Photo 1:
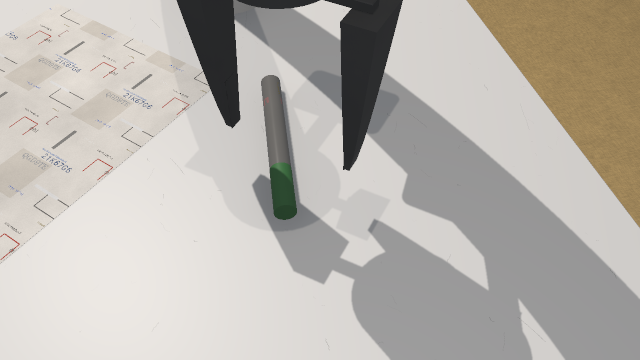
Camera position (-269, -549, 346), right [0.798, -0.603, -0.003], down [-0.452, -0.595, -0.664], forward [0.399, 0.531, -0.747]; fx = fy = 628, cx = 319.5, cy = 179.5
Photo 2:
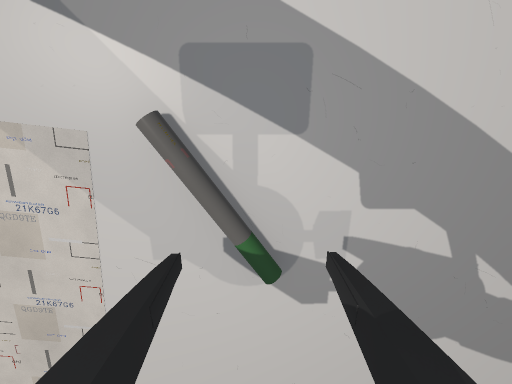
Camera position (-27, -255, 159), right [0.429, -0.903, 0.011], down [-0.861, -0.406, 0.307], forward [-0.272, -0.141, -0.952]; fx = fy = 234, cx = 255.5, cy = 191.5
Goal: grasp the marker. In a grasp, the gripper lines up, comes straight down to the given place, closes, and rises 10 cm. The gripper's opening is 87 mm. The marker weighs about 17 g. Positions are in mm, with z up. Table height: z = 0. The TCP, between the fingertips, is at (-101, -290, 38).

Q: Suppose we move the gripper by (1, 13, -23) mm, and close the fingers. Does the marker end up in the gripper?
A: No

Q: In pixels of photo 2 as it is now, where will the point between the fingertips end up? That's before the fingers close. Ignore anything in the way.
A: (238, 231)
